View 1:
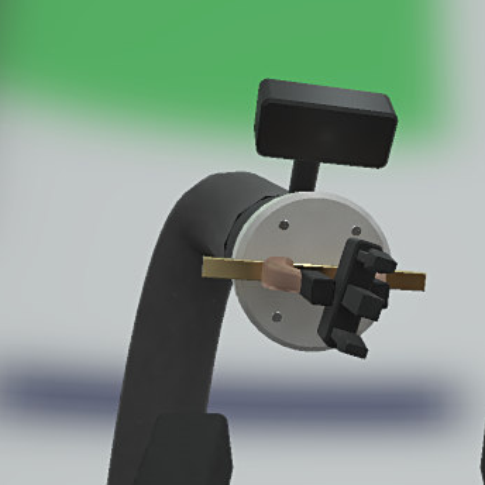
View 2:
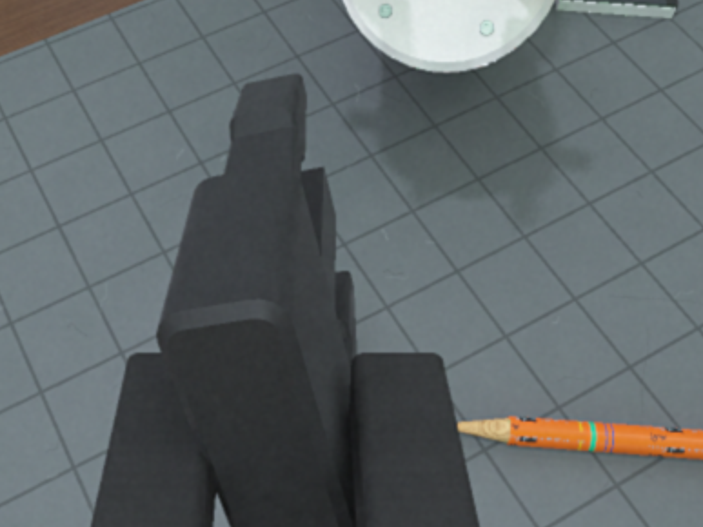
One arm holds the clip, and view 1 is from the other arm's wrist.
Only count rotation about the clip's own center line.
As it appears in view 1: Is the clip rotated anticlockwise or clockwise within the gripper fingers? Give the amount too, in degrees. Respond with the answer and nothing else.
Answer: clockwise, 14°

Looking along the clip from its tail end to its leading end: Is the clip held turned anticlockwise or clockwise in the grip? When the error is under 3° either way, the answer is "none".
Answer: anticlockwise

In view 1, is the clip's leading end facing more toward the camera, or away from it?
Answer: toward
